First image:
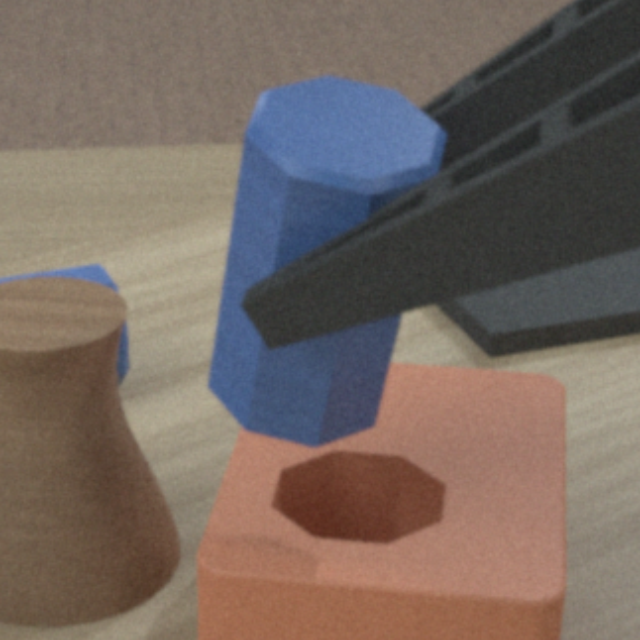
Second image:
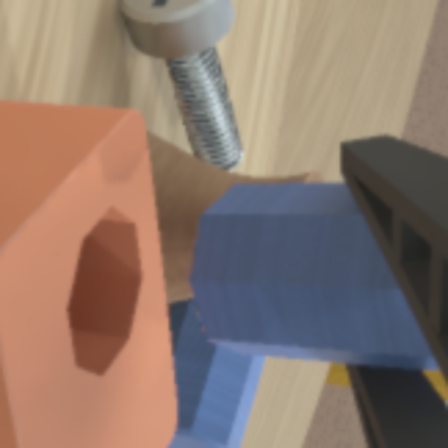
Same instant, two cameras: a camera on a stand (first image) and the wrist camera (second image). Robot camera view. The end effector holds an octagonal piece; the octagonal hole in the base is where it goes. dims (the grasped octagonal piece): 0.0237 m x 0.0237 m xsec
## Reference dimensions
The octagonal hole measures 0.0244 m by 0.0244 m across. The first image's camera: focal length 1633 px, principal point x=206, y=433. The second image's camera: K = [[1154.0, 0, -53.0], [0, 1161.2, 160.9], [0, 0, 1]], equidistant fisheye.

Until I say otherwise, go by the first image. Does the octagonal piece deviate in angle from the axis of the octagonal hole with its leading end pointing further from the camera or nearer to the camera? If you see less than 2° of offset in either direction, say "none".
Further
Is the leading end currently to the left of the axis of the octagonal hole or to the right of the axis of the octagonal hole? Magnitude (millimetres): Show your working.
Leading end at x=296, y=391, octagonal hole at x=359, y=495
Gap along the axis ≈ 16.7 mm
Pushed straight in, it lands at x=294, y=492
Its miss has a component of 64.9 px to the left
Scale that way ≈ 6.92 px/mm
Offset = 64.9 / 6.92 = 9.4 mm
=> 9.4 mm left
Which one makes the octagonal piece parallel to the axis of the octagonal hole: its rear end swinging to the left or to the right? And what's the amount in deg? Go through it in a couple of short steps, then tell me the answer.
Leading end at x=296, y=391
30 mm back along its center line: x=330, y=216
If it were straight, that would be at x=299, y=189
The difference has a component of 32.4 px to the right
At about 7.74 px/mm, that's 32.4 / 7.74 = 4.2 mm
Its rear end leans asin(4.2 / 30) = 8° that way, so its leading end points to the left
=> 8° left
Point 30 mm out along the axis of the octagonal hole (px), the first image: x=366, y=307
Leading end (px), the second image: x=231, y=269
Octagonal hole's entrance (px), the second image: x=107, y=292
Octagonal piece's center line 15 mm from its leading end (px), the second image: x=318, y=272
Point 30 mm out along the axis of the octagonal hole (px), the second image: x=297, y=320
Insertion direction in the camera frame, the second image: [-0.83, -0.08, 0.55]
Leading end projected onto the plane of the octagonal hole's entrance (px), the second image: x=131, y=256
